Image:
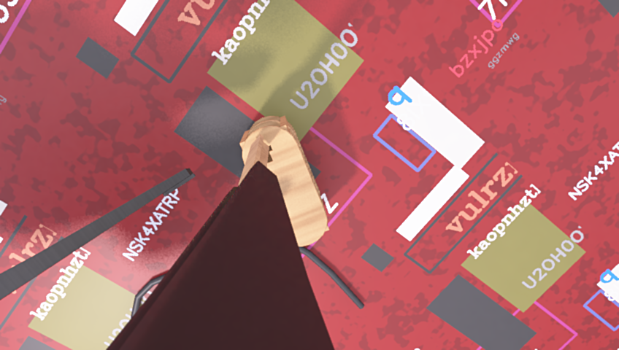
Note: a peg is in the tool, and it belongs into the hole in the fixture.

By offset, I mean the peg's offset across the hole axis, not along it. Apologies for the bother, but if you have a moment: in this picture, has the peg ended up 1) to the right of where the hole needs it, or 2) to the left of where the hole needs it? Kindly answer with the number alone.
2
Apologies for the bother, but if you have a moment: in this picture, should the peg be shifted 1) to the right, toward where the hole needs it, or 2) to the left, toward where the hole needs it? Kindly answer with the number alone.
1
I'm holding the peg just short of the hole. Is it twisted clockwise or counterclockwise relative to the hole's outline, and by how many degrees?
Counterclockwise, 26 degrees.
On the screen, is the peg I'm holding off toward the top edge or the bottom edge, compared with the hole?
top
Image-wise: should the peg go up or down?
Down
